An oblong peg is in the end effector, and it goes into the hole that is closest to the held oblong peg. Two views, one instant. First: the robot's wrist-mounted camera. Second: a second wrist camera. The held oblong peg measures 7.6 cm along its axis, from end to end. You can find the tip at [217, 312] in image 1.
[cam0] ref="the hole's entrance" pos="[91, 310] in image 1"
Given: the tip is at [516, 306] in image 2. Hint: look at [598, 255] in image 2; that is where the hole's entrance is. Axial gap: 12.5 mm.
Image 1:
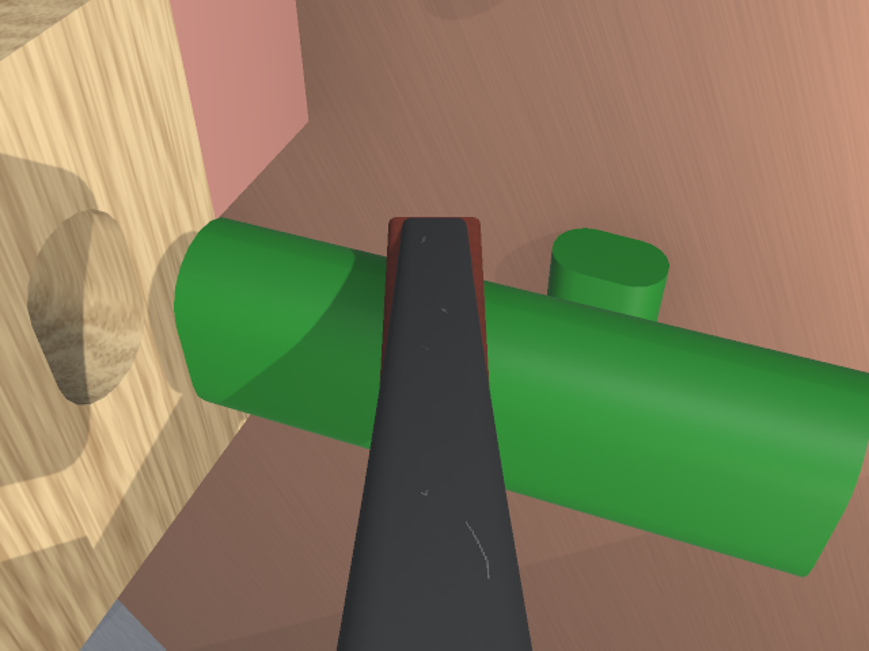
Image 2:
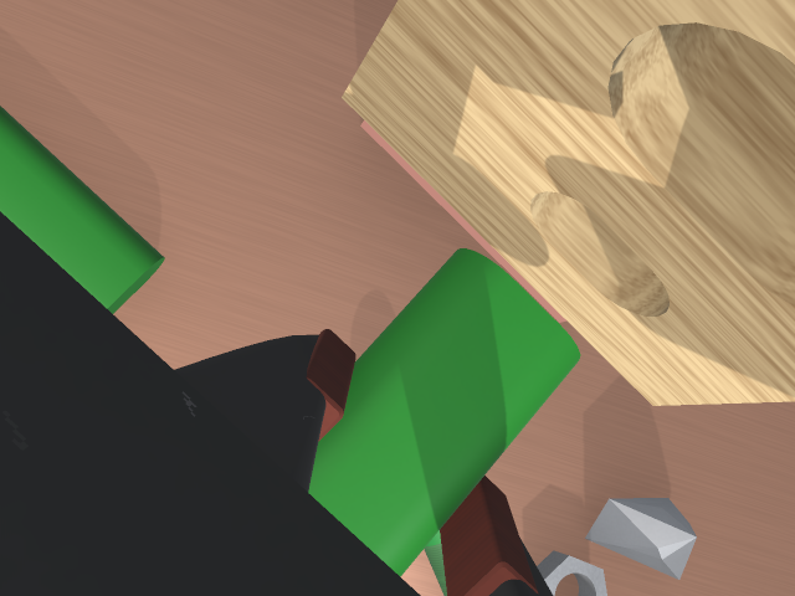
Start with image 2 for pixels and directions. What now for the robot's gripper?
Tilt the oblong peg's tail end 3° closer to the camera, pivoting on its tip. Shift the oblong peg 4.8 mm right and 7.3 mm closer to the camera. Then push it straight in.

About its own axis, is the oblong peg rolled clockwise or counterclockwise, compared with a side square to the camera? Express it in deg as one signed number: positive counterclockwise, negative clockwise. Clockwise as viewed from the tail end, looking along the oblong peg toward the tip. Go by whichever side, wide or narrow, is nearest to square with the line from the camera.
-13
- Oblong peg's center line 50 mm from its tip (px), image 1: [600, 415]
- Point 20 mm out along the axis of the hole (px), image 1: [230, 357]
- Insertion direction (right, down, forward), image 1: [-0.92, -0.28, 0.27]
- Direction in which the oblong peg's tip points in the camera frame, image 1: [-0.94, -0.24, 0.24]
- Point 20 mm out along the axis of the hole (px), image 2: [521, 347]
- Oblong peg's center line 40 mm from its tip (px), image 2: [352, 495]
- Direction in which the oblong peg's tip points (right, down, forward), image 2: [0.66, -0.72, 0.23]
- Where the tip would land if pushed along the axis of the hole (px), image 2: [561, 252]
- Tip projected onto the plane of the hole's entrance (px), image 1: [136, 286]

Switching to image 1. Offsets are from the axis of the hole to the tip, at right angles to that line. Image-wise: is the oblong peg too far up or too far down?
Too far up
